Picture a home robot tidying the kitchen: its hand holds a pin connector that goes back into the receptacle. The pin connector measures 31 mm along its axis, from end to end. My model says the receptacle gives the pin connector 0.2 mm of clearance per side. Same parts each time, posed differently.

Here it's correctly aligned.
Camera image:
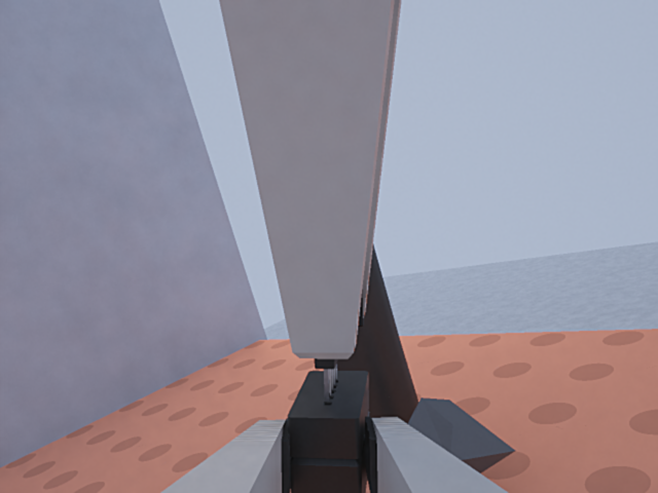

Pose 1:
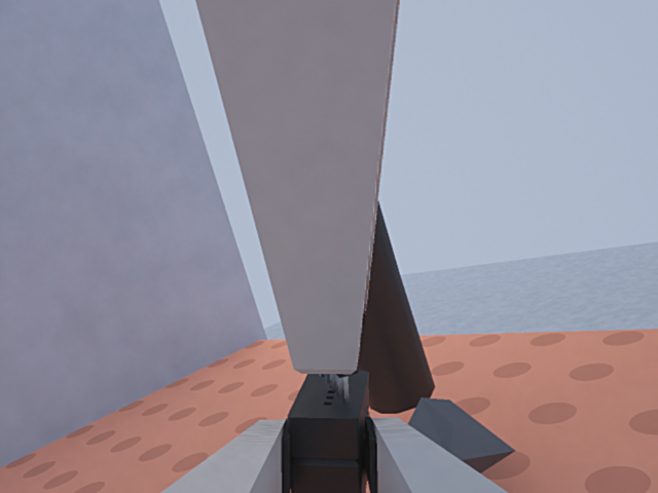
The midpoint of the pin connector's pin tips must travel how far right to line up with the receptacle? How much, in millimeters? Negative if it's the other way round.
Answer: -0.6

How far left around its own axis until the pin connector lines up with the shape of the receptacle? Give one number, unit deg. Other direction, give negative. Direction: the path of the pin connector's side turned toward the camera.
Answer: 30

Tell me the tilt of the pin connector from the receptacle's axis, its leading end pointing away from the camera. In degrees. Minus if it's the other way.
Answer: 10

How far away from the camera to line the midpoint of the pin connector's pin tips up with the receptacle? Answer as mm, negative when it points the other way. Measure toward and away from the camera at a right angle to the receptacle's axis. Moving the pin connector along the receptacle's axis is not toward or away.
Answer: 1.9

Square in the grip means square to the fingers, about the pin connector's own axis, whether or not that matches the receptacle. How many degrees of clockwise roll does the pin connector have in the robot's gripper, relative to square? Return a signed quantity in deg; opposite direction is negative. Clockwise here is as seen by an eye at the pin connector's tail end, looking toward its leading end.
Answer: -30
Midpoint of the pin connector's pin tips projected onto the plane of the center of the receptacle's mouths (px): (333, 394)

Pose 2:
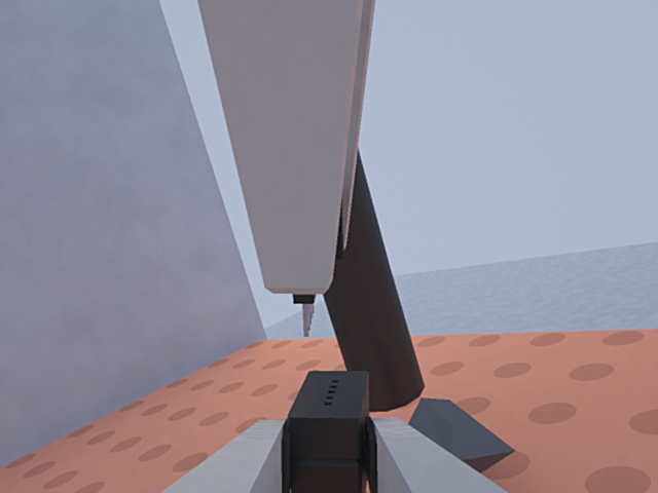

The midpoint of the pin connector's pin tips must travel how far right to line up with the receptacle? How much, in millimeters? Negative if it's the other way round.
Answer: 4.5

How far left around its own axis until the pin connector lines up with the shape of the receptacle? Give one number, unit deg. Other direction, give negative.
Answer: 4

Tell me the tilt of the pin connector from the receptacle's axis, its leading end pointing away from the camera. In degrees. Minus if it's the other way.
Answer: 7

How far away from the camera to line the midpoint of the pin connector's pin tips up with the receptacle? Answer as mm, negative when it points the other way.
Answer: 3.1

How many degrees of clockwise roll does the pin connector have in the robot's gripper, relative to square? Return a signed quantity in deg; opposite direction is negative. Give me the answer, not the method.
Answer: -4
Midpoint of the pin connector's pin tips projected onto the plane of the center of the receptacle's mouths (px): (312, 397)

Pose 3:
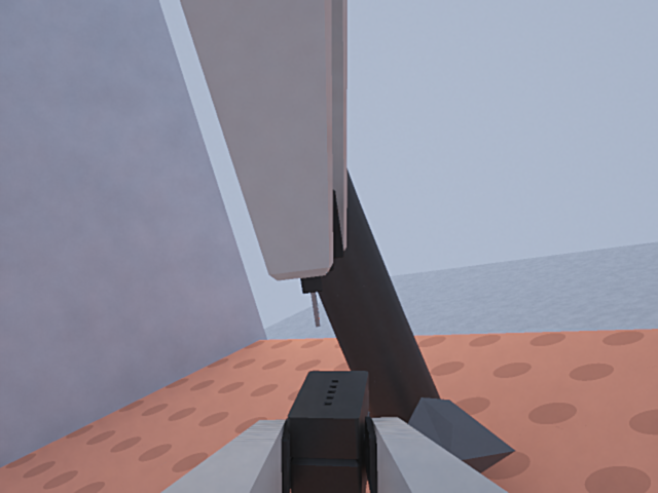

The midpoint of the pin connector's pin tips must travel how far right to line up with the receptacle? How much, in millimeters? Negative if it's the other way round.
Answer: 2.6

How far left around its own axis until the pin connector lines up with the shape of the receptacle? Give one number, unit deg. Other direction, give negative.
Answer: 10

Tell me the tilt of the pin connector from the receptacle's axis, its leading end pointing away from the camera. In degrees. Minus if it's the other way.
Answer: -2

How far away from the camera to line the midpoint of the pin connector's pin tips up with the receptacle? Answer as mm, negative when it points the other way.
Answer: -1.0

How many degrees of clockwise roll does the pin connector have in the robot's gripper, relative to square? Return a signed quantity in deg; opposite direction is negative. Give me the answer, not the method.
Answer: -10
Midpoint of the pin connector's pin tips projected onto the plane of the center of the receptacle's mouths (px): (320, 390)

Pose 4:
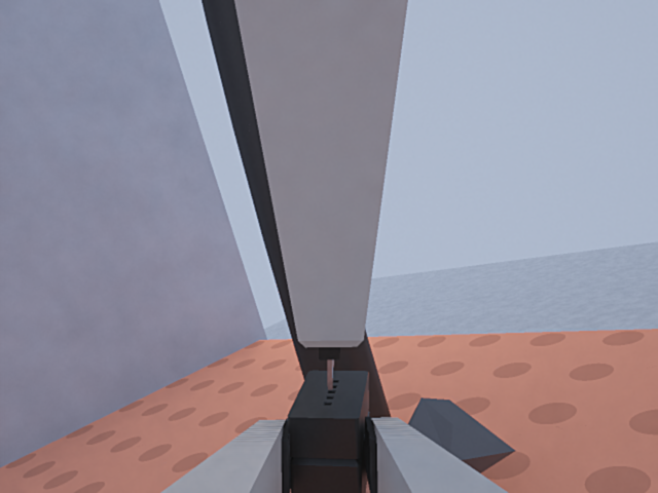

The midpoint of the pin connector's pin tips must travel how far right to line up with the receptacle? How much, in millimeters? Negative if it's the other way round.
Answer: -0.1

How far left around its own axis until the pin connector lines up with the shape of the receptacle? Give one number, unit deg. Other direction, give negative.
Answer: 5

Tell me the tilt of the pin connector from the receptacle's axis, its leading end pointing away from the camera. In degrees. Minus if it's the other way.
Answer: 9

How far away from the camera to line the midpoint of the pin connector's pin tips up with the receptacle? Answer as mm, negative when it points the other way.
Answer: 1.7

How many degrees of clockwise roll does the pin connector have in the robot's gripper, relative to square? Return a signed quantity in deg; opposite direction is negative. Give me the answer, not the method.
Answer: 0
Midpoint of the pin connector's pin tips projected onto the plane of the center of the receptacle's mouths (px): (332, 394)

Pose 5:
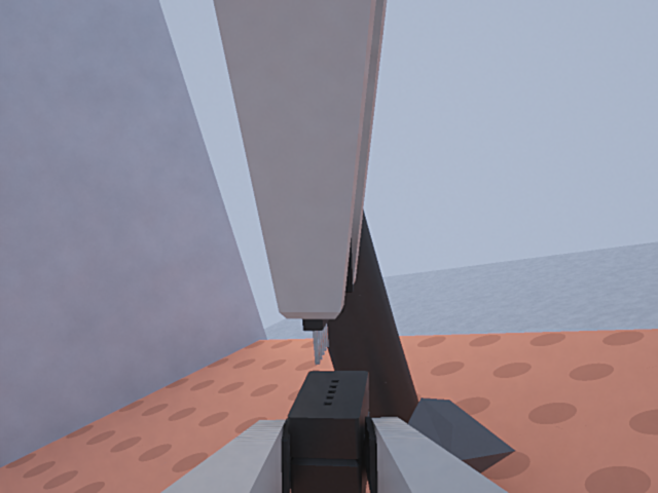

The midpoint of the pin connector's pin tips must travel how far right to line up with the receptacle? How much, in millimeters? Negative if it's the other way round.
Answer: 1.8

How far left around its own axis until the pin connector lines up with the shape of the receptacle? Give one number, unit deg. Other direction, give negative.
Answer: 0

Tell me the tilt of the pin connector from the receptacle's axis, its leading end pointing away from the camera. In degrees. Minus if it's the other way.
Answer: -2

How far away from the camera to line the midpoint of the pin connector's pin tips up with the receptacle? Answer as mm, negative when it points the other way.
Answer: 0.6

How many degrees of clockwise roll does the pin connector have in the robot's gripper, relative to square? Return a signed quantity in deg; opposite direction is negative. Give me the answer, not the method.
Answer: 0
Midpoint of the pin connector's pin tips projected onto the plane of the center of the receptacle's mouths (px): (323, 393)
